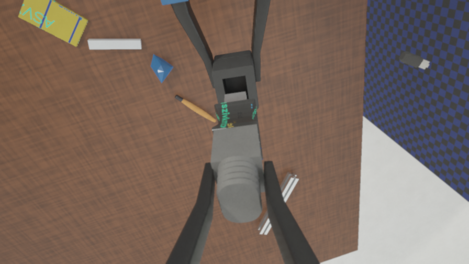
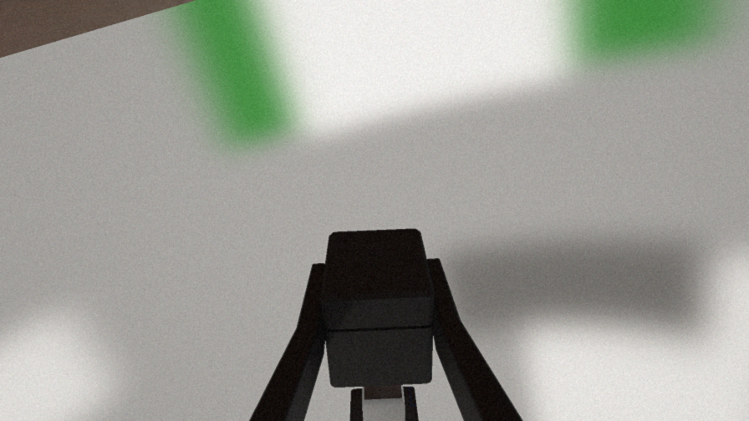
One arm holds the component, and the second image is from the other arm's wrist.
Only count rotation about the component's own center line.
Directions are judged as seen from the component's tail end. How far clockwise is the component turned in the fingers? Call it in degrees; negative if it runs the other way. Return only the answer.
-7
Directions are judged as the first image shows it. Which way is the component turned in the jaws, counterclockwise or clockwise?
counterclockwise
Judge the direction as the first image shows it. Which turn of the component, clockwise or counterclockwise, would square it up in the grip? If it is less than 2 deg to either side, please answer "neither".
clockwise
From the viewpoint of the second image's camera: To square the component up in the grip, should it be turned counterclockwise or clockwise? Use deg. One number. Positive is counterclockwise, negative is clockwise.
7
